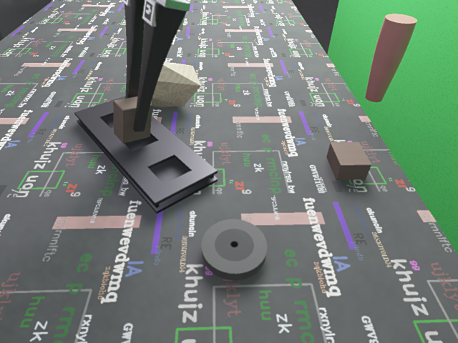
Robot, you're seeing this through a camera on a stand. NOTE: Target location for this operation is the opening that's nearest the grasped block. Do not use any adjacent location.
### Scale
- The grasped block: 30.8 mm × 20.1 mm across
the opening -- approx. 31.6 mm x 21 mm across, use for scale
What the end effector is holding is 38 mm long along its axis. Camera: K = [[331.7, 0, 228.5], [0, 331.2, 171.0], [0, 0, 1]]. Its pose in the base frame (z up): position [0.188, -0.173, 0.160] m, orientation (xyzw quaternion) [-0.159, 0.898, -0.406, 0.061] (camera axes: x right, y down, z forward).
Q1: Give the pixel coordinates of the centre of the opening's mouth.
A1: [140, 141]
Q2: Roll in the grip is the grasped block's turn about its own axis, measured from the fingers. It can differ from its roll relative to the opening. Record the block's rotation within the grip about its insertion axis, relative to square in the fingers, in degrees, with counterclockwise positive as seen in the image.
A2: +7°
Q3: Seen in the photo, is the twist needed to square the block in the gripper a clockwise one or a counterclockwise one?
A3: It's a clockwise twist.
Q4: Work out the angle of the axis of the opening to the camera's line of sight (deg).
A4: 55°
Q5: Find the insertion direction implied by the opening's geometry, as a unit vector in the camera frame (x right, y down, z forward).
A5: [-0.02, 0.75, 0.66]
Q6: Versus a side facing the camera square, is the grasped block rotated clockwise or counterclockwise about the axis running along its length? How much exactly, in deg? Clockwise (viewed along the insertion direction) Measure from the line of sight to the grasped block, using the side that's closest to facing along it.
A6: counterclockwise, 29°
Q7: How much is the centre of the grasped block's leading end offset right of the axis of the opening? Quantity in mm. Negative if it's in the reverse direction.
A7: -7.6
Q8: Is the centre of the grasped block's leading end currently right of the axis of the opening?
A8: no
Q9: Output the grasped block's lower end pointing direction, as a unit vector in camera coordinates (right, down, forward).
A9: [-0.20, 0.77, 0.61]
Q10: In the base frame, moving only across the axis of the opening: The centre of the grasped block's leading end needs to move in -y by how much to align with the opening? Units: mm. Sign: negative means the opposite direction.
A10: 5.4
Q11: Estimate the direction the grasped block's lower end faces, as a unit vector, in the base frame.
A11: [0.15, 0.11, -0.98]
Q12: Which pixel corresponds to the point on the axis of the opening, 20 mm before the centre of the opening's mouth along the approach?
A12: [137, 125]
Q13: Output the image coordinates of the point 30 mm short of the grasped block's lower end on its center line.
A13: [132, 110]
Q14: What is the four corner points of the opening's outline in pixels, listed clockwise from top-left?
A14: [122, 141], [149, 131], [158, 140], [132, 151]
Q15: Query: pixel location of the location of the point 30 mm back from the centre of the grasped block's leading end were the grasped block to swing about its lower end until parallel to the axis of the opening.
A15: [126, 110]
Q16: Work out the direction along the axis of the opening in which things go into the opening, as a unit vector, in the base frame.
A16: [0.00, 0.00, -1.00]
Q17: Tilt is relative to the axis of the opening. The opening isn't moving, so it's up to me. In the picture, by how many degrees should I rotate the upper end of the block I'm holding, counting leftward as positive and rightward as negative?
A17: 11°
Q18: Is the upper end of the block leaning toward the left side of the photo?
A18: No
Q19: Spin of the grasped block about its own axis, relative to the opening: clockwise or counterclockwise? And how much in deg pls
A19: counterclockwise, 1°
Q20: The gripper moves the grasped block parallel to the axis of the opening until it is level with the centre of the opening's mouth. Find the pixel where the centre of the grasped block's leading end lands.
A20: [133, 142]
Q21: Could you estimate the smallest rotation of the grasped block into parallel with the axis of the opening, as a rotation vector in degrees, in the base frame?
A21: [-6, 9, 0]
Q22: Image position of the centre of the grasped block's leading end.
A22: [132, 135]
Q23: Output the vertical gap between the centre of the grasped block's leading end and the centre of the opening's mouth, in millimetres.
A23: 9.7 mm
